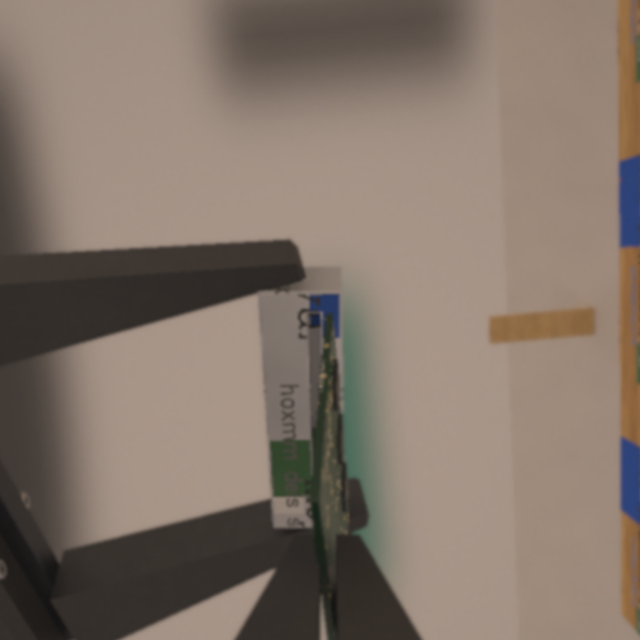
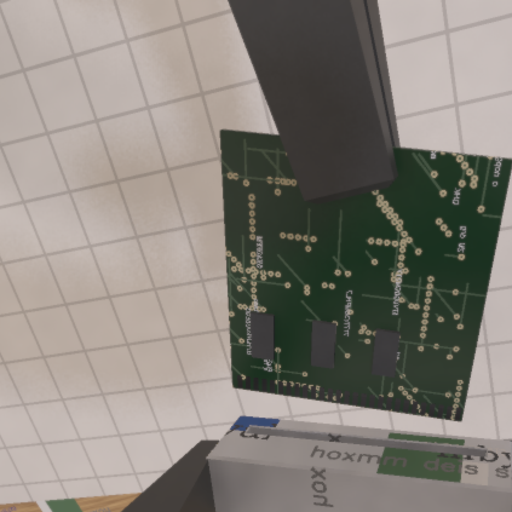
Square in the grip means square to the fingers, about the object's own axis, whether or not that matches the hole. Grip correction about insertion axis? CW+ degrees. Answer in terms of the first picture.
+4°
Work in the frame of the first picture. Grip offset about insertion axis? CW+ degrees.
-4°
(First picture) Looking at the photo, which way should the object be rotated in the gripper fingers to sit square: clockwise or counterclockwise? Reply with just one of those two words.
clockwise
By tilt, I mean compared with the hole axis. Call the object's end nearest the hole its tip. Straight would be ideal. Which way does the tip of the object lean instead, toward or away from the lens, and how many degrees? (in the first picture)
Toward the lens, 6°
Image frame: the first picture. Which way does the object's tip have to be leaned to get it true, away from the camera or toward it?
Away
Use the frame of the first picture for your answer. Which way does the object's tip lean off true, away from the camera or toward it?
Toward
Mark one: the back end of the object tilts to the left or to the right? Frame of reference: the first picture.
left
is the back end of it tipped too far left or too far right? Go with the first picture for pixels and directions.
left
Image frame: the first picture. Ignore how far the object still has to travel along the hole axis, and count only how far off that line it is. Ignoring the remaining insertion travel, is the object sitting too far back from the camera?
No.
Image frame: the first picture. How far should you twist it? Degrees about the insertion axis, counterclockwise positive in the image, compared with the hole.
-3
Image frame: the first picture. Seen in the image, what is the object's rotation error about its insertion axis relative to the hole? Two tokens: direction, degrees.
anticlockwise 3
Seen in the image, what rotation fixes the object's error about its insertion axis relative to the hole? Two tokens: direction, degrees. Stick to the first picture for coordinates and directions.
clockwise 3
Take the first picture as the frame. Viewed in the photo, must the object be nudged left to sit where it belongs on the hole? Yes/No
Yes
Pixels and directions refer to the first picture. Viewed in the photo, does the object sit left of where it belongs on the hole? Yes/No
No
